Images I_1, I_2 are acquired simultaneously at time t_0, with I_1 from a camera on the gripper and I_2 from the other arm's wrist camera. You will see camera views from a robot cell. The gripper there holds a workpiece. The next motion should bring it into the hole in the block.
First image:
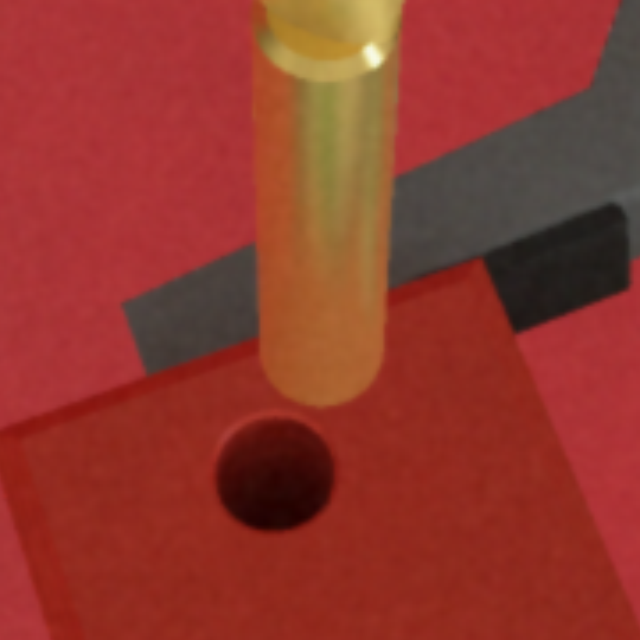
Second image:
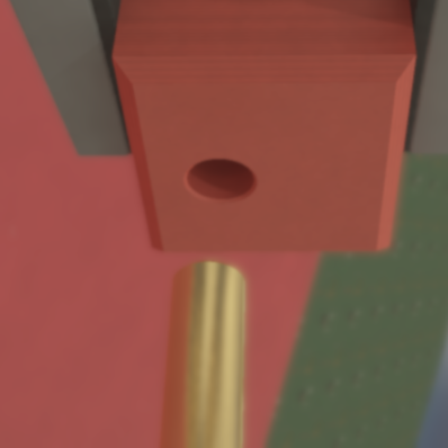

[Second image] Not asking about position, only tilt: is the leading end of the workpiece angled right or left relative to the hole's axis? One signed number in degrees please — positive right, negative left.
-0.4

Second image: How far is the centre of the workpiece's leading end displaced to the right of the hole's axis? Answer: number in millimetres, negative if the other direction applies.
-0.6

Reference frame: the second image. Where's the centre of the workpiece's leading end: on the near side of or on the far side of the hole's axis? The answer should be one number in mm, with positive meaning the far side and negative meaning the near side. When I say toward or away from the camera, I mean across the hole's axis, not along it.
-3.2
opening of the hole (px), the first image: (274, 471)
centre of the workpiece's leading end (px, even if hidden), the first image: (321, 353)
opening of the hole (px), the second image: (220, 181)
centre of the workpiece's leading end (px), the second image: (209, 276)
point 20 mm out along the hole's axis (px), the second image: (211, 369)
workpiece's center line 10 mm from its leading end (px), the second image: (204, 382)
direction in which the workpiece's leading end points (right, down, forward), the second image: [-0.01, -0.74, 0.67]
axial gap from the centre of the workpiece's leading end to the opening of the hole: 12.9 mm
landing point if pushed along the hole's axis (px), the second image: (215, 160)
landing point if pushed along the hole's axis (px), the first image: (328, 446)

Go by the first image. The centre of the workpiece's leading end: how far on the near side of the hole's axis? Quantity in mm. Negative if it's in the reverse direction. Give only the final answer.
-1.1

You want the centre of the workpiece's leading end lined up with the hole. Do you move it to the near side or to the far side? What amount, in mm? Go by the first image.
near side, 1.1 mm

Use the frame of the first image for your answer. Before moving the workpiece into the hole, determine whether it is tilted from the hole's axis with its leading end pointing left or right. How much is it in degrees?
left, 1.9°
